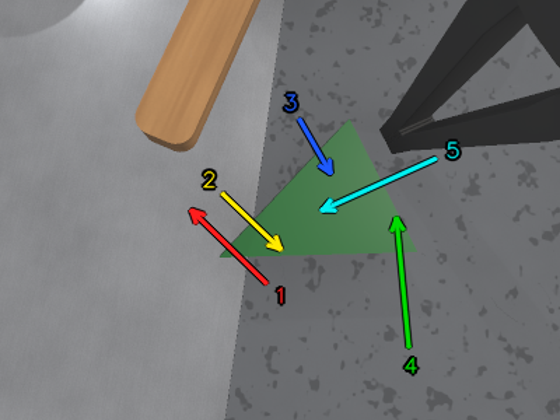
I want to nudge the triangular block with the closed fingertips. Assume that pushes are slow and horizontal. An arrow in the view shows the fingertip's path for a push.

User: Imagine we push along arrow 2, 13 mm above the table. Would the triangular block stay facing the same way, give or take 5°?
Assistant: No.
